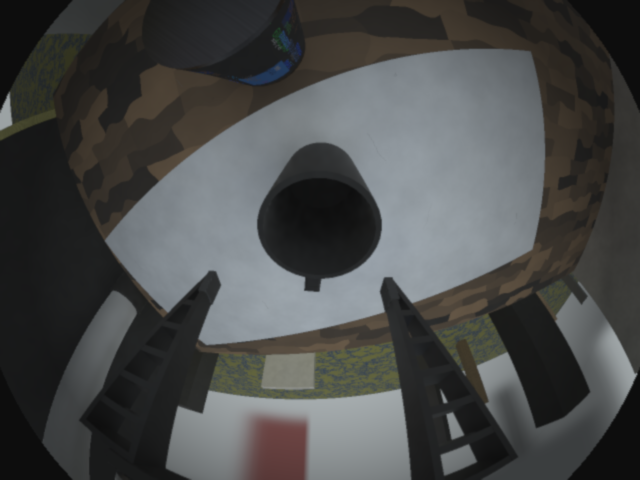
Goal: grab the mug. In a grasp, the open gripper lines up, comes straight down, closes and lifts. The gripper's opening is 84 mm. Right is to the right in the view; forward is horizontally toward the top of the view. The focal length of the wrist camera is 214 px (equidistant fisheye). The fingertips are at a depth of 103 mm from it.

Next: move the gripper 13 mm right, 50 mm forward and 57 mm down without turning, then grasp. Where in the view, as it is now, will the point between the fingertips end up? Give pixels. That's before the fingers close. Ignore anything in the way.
[323, 153]

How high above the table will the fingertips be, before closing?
68 mm

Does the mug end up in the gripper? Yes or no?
No

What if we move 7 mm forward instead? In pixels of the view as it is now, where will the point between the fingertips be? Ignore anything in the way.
[296, 272]

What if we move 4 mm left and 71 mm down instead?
[300, 215]

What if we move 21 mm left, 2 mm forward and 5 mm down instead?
[258, 271]

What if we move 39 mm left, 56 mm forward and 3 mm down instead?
[198, 174]
